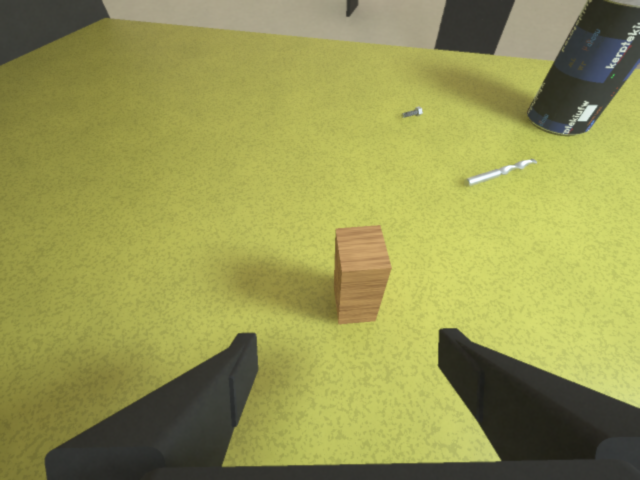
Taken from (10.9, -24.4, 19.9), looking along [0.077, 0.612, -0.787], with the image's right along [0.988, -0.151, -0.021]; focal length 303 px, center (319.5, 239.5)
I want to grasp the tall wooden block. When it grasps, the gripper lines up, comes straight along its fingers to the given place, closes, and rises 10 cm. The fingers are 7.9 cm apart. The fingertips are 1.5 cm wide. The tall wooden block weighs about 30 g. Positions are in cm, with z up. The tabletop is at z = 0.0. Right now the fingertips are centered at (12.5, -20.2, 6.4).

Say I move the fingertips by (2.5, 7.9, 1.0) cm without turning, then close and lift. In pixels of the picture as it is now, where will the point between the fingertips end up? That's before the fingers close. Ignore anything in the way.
(362, 201)

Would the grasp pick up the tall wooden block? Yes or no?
No
